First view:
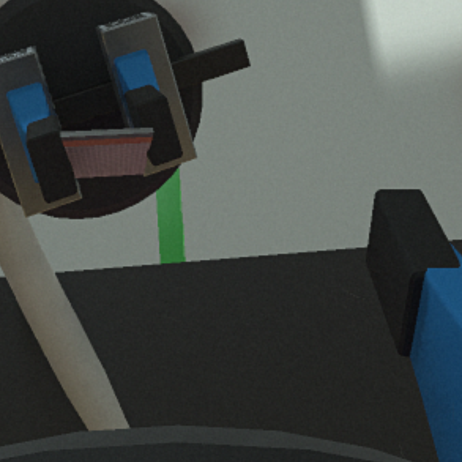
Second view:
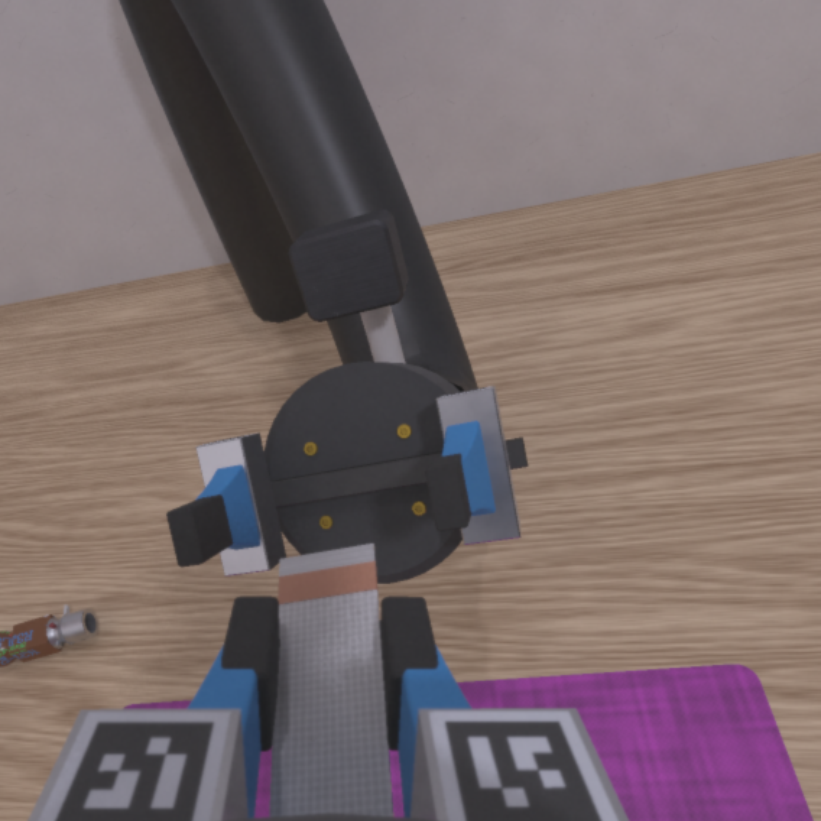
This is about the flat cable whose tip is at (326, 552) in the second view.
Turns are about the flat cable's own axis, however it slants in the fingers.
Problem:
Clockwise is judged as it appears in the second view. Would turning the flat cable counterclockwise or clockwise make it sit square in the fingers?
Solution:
clockwise
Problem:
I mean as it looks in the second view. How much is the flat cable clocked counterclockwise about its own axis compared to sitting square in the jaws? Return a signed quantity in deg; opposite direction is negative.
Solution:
16
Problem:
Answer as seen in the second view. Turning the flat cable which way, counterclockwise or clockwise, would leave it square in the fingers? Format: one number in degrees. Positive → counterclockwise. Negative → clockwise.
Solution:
-16
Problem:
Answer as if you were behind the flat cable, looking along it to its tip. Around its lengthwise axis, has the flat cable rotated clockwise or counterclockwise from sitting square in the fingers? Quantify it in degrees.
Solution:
counterclockwise, 16°
